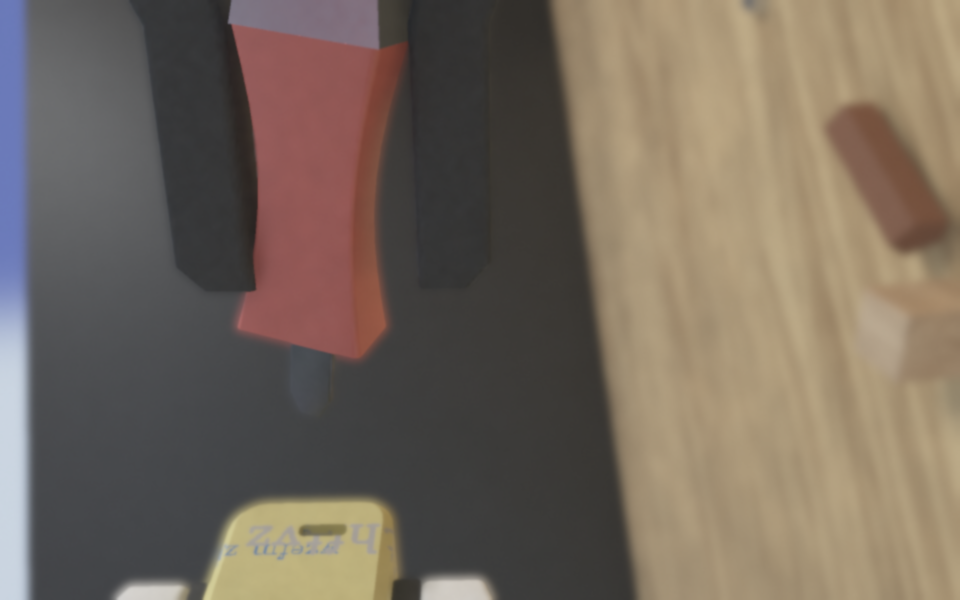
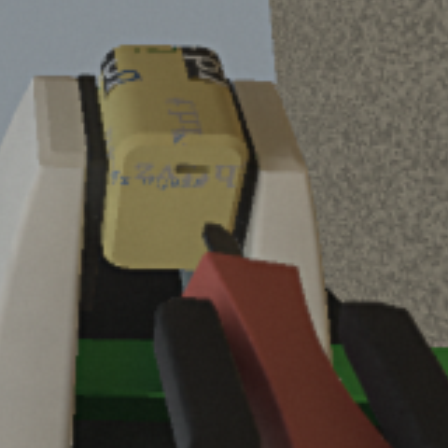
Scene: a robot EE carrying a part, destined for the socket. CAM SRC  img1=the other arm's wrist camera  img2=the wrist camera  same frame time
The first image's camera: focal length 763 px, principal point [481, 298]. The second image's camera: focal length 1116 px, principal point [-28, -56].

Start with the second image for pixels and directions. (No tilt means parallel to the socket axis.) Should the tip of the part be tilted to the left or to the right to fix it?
The tip should be tilted to the right.
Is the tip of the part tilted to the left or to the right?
The tip is tilted to the left.
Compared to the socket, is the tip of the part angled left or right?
Left.
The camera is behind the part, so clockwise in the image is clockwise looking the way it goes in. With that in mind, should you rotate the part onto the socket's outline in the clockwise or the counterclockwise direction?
Rotate it in the counterclockwise direction.
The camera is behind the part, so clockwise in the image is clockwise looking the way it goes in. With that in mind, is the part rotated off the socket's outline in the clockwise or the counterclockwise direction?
It's rotated off in the clockwise direction.
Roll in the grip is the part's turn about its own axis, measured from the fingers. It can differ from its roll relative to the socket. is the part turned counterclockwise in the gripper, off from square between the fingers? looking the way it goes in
no
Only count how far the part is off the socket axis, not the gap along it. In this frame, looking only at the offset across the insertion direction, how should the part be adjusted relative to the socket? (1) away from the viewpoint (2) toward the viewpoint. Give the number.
1
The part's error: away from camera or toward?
Toward the camera.
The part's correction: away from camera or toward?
Away from the camera.
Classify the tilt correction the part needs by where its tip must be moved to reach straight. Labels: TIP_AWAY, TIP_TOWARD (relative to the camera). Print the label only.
TIP_TOWARD
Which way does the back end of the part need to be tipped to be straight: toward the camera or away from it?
The back end needs to be tipped away from the camera.
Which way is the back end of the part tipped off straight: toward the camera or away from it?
The back end is tipped toward the camera.
